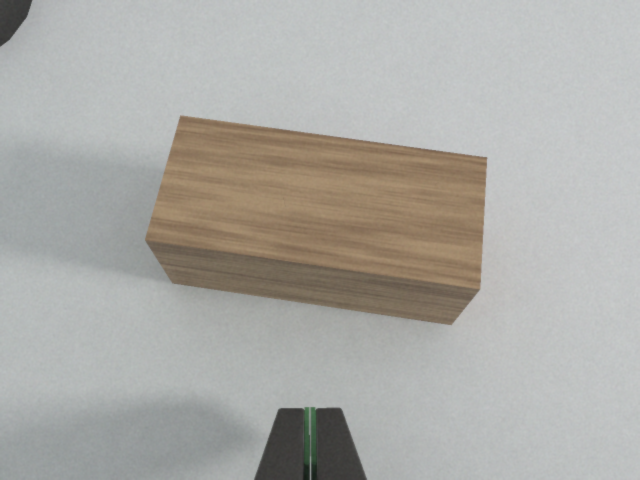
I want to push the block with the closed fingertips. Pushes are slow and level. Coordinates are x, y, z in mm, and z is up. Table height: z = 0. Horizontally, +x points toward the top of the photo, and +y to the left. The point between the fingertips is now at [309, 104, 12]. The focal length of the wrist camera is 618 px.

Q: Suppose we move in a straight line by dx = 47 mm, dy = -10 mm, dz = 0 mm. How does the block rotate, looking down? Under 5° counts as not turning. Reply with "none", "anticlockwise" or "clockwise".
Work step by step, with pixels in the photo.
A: The push goes from [310, 426] to [351, 237].
In the photo, it goes mostly up.
The center of mass is at [320, 224].
The push's line passes right of the center of mass.
Pushing up, right of the center of mass, turns it counterclockwise.
Answer: anticlockwise
